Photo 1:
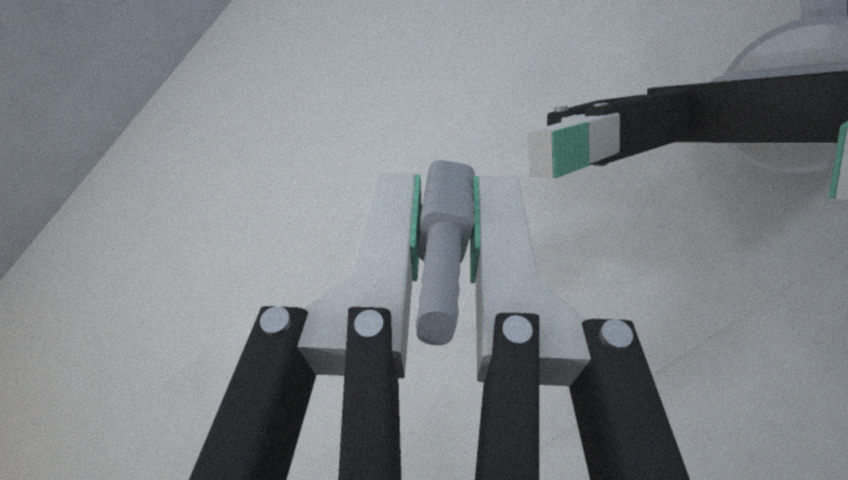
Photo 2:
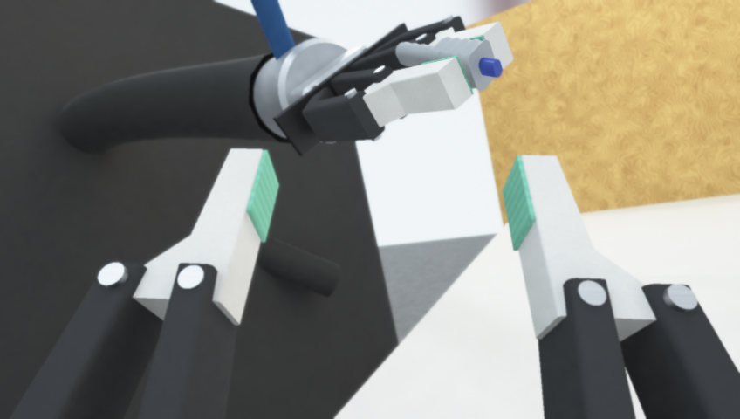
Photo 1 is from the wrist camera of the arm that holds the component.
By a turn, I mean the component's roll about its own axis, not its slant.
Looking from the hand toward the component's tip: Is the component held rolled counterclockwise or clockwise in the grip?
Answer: Clockwise
